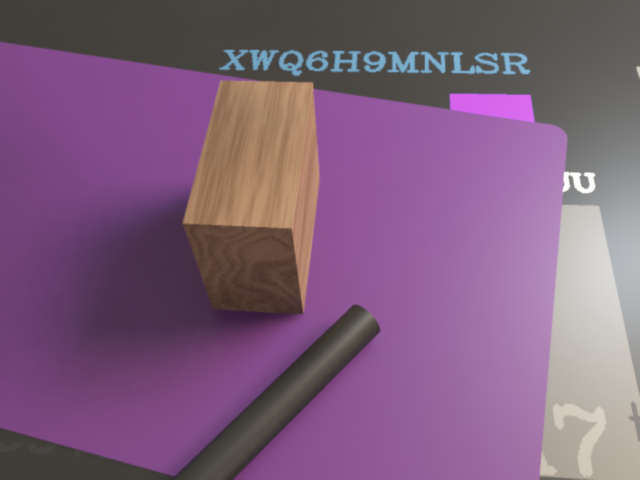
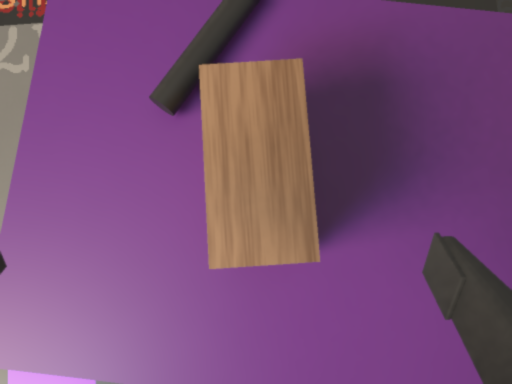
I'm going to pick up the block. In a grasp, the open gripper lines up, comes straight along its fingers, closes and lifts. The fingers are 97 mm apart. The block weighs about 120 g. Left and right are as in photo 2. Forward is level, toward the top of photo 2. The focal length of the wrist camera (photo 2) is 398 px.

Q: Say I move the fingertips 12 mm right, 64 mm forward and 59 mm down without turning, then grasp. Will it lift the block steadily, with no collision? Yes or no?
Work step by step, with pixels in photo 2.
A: Open fingertips: (138, 84) and (383, 88)
Their height above the table: 60 mm
Way in: clear.
The fingers overlap it by 9 mm from their tips.
Width at the pads: 40 mm
Once gripped, the pads press on it head-on.
Weight: about 120 g
Center of mass: (257, 175)
The pads can hold that.
Answer: Yes
